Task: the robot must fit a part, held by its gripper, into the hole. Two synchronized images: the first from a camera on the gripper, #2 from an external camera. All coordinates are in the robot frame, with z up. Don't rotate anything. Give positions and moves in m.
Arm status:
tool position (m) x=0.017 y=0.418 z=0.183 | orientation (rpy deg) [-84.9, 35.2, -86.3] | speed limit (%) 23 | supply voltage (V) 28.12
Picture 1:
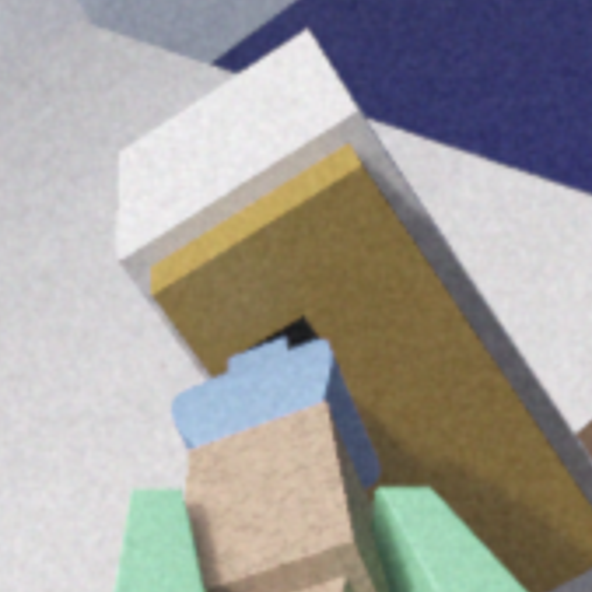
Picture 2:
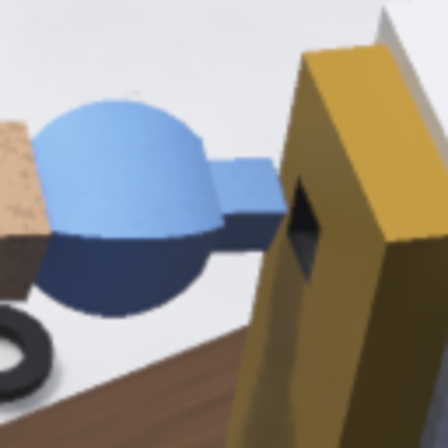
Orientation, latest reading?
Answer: [-84.9, 35.2, -86.3]
